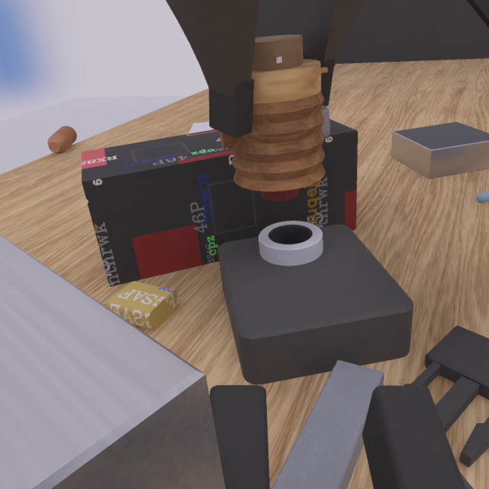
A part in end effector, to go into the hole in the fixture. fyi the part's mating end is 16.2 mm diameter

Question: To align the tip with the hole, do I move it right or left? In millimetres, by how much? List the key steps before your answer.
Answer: Tip at (280, 194), hole at (290, 234)
Gap along the axis ≈ 21.4 mm
Pushed straight in, it lands at (282, 238)
Its miss has a component of 7.6 px left
Scale that way ≈ 2.21 px/mm
Offset = 7.6 / 2.21 = 3.4 mm
=> 3.4 mm right

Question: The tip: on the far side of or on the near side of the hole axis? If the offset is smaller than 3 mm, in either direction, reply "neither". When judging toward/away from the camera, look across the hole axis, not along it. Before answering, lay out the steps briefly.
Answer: Tip at (280, 194), hole at (290, 234)
Gap along the axis ≈ 21.4 mm
Pushed straight in, it lands at (282, 238)
Its miss has a component of 3.9 px to the near side
Scale that way ≈ 1.0 px/mm
Offset = 3.9 / 1.0 = 3.9 mm
=> Near side
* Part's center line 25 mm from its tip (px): (276, 136)
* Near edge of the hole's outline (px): (291, 243)
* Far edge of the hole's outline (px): (289, 225)
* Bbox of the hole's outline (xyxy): [270, 225, 310, 243]
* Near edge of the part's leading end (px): (280, 201)
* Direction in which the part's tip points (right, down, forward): [0.09, 0.88, 0.46]
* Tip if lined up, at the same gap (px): (287, 190)
